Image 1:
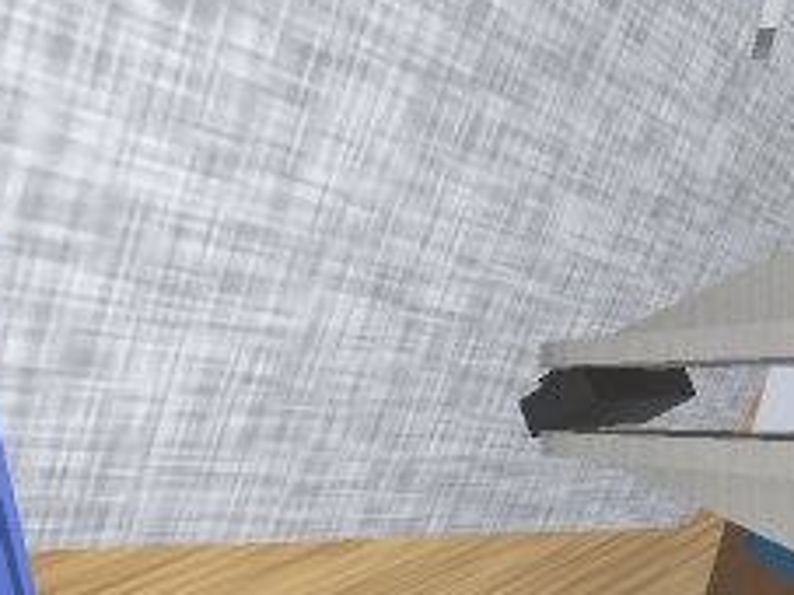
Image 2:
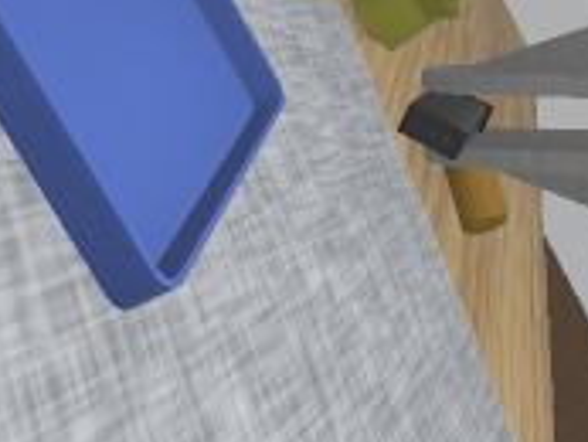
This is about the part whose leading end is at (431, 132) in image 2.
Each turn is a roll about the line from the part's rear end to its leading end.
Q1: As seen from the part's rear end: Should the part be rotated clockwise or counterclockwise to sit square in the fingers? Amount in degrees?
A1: 26 deg clockwise

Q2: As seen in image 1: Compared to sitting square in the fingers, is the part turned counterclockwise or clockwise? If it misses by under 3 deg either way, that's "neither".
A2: counterclockwise
